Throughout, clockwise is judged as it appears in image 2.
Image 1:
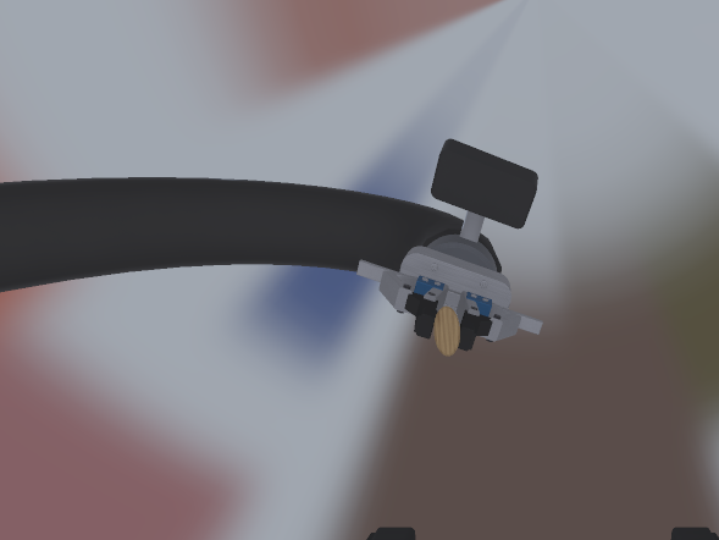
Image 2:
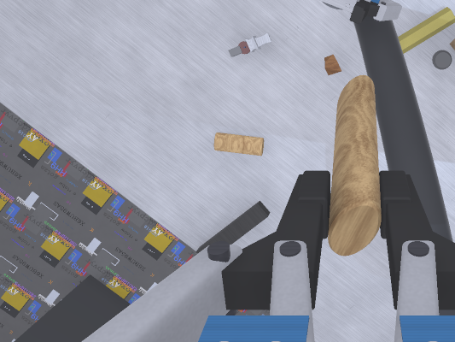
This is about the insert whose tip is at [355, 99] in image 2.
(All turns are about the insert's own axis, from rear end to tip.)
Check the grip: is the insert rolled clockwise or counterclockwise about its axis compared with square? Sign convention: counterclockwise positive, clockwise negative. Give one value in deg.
-19

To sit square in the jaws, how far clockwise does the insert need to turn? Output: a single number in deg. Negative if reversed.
-19

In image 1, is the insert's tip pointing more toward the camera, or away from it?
Toward
